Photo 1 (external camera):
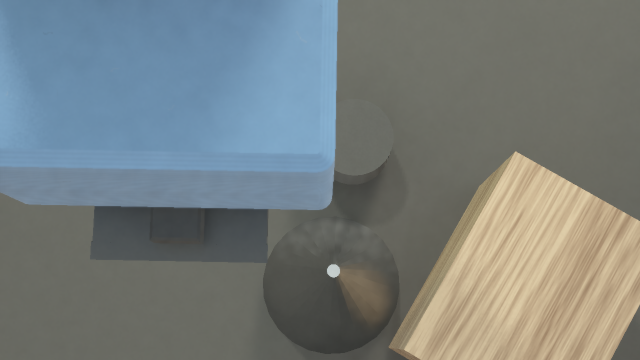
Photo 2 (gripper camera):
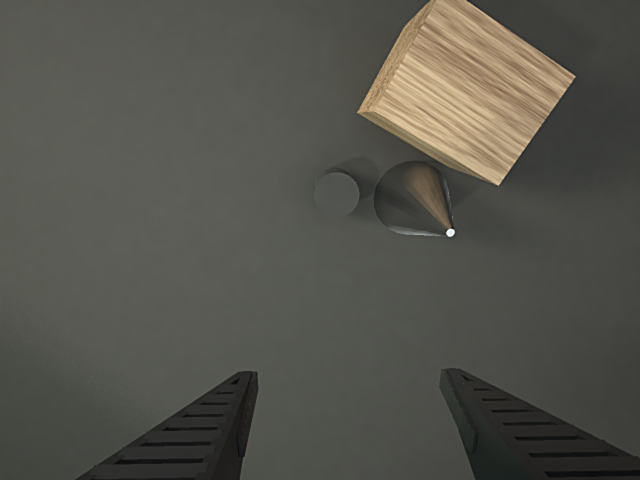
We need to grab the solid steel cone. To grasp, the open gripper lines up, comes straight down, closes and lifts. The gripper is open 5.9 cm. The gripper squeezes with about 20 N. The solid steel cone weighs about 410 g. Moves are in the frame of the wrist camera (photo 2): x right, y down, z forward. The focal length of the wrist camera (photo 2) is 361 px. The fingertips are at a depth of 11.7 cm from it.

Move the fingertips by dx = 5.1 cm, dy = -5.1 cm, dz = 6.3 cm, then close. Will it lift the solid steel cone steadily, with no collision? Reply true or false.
true

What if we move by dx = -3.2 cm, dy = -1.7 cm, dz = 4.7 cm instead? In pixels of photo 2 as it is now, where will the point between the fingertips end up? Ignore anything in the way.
[270, 301]

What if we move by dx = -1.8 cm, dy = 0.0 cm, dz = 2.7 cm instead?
[298, 353]

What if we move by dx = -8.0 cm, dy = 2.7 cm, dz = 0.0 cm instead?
[103, 461]

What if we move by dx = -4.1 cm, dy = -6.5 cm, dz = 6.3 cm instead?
[257, 199]

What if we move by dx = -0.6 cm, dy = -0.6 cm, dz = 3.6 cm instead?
[328, 331]

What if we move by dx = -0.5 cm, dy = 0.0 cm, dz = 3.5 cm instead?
[330, 346]
